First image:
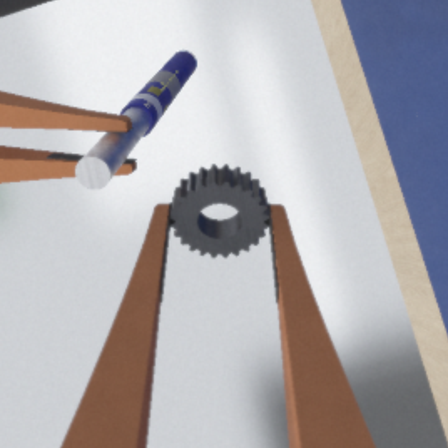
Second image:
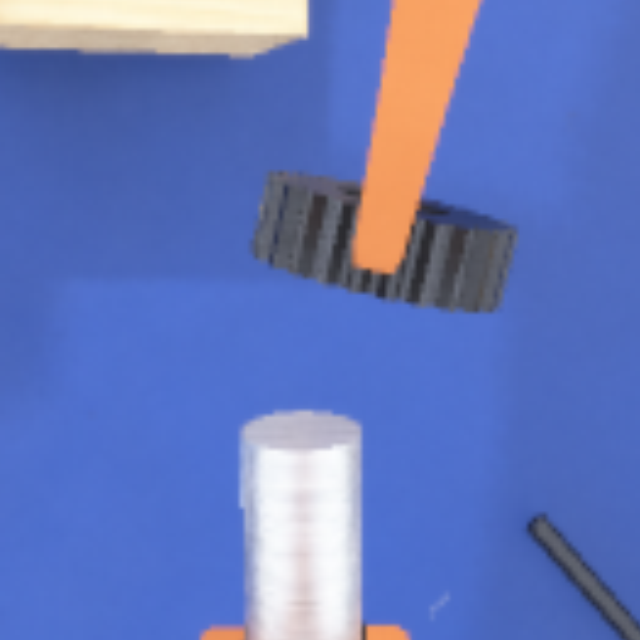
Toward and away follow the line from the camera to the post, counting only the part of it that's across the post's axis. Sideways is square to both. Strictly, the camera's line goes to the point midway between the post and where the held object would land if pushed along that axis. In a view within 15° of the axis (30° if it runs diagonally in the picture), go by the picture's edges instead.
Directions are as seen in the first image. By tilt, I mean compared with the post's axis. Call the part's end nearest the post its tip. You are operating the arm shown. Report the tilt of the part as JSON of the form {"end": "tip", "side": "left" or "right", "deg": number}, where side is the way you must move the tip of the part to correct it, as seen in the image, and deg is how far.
{"end": "tip", "side": "right", "deg": 12.2}

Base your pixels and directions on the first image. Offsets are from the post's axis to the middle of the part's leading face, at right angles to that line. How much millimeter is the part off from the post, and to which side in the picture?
39.7 mm to the right

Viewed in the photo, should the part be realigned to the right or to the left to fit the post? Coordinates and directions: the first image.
Left

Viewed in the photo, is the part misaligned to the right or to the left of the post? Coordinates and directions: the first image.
Right

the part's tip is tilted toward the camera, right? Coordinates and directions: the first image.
yes

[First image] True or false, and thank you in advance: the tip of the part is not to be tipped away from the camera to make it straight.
False

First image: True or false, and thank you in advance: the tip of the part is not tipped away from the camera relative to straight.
True
